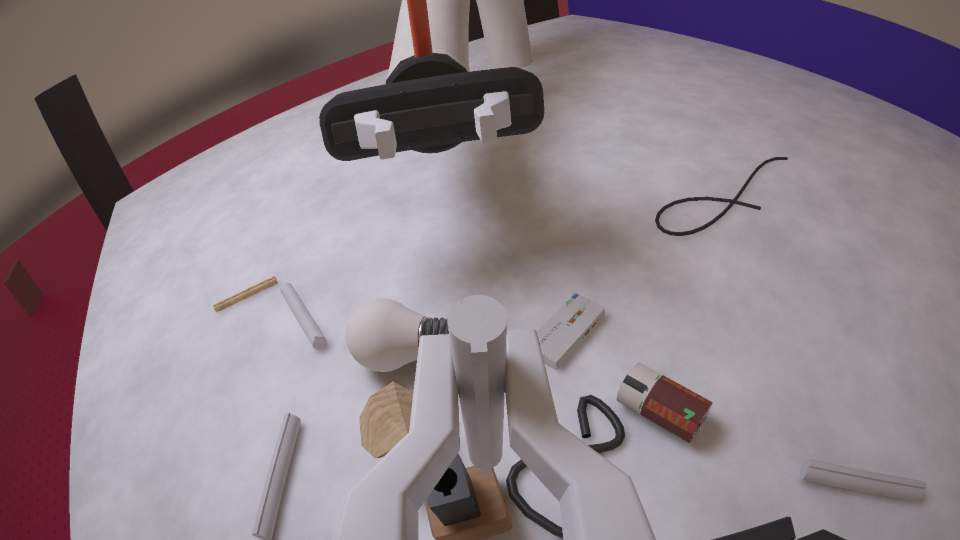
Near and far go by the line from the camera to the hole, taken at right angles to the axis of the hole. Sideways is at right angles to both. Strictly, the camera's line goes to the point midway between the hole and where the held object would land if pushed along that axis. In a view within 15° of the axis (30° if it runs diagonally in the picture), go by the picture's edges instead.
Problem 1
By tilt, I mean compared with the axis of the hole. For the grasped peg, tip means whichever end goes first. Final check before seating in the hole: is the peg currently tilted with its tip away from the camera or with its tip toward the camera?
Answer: It is tilted with its tip 9° away from the camera.
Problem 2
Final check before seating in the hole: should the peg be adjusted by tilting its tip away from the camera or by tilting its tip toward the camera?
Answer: It should be adjusted by tilting its tip 9° toward the camera.
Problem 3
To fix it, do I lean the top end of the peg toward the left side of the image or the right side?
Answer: Left side
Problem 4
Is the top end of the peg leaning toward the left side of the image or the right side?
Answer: Right side
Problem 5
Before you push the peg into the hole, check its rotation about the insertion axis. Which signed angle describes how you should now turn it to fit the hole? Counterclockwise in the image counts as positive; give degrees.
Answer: +13°
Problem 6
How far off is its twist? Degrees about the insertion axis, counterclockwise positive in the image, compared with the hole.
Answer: -13
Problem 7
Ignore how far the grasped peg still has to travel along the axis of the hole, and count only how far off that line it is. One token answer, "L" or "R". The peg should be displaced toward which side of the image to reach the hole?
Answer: L
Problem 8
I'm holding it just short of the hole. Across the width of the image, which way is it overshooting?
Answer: To the right.
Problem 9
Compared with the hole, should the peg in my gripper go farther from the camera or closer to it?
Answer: It should go farther from the camera.
